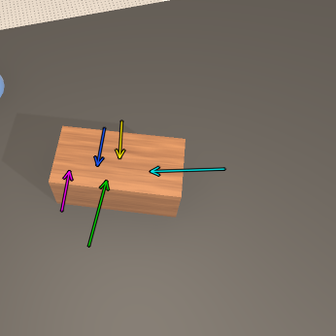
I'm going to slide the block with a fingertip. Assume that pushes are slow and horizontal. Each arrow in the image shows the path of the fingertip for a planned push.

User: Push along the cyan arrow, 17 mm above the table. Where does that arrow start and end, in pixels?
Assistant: From (224, 169) to (151, 171)

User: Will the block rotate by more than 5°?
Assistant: No.
